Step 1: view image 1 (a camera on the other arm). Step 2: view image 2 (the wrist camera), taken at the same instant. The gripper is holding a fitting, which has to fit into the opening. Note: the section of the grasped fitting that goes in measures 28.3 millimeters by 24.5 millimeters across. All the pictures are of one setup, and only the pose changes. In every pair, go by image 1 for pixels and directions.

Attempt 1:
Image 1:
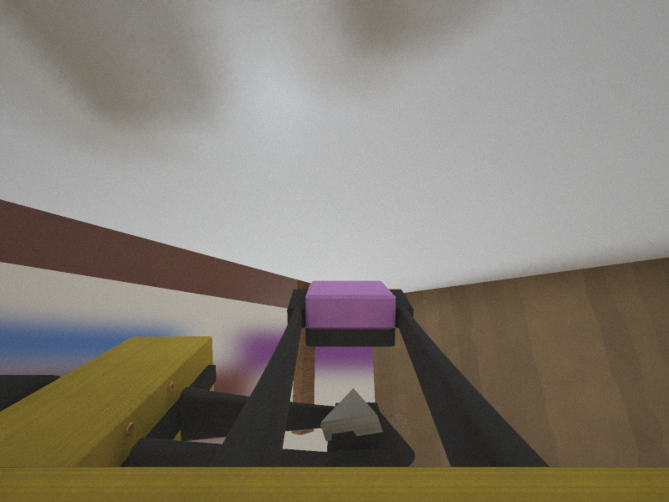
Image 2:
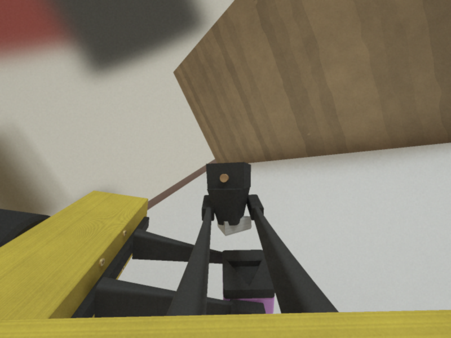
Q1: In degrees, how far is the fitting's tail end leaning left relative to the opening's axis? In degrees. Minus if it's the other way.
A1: -18
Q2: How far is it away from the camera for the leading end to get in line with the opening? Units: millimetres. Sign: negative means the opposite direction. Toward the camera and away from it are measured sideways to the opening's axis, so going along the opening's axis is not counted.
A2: 11.8
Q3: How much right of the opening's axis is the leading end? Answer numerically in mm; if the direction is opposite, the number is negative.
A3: 0.8
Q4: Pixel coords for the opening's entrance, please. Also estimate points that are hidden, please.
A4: (348, 332)

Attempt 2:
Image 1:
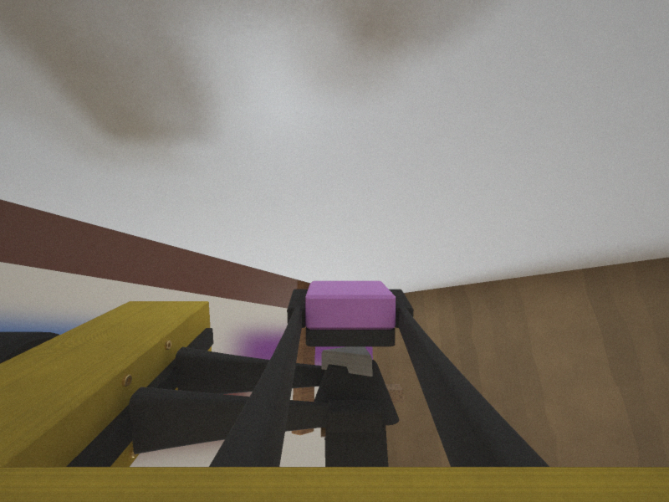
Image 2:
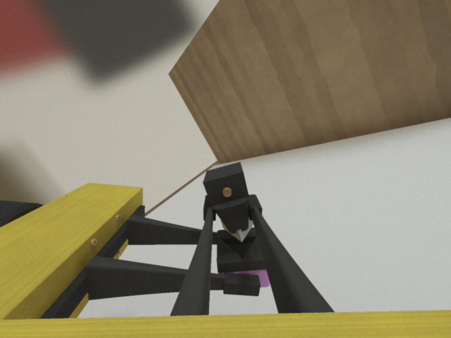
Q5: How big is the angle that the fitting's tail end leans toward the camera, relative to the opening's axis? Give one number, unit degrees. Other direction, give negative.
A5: 12
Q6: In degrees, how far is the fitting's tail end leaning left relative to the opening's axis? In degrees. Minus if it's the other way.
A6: -1
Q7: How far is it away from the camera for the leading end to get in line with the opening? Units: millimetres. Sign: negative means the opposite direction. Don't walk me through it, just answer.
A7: -1.0
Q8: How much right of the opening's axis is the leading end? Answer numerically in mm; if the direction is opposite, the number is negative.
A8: 2.1
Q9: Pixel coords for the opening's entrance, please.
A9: (348, 332)

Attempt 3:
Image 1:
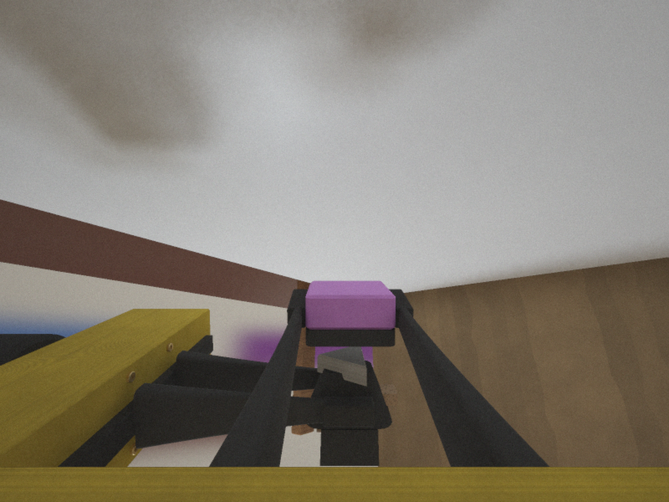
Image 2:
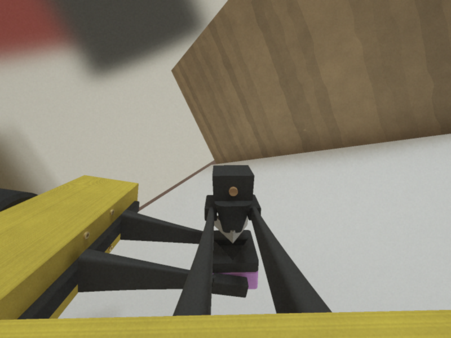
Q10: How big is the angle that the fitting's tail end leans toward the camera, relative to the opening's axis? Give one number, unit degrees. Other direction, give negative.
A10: 0
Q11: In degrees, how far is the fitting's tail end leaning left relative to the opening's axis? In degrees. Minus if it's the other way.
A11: 0
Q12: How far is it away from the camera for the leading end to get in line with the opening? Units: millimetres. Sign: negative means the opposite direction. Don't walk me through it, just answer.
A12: 0.0
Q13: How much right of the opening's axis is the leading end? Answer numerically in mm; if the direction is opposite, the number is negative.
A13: 0.0
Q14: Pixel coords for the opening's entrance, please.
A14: (348, 332)
